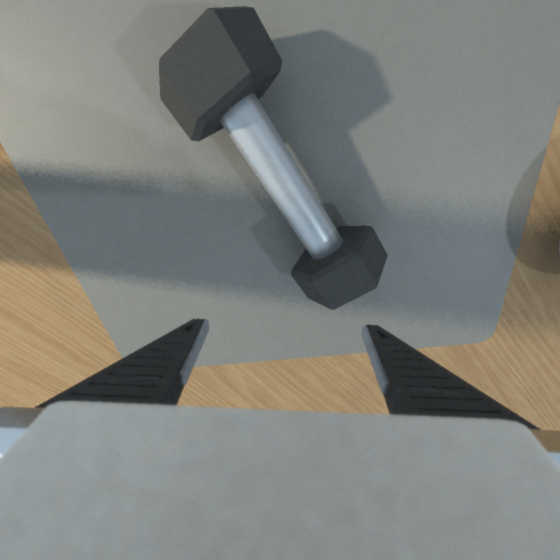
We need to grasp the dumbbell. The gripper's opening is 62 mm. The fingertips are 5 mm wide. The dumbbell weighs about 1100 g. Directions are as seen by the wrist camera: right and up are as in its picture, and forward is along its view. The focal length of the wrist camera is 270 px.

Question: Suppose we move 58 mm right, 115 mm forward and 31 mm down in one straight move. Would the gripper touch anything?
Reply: No

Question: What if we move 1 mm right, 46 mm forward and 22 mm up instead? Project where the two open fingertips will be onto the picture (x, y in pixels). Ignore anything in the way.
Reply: [232, 272] and [340, 276]

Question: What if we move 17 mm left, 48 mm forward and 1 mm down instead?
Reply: [201, 312] and [307, 316]

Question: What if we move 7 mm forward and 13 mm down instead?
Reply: [213, 352] and [357, 357]

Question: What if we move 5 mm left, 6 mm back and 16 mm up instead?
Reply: [192, 284] and [353, 289]
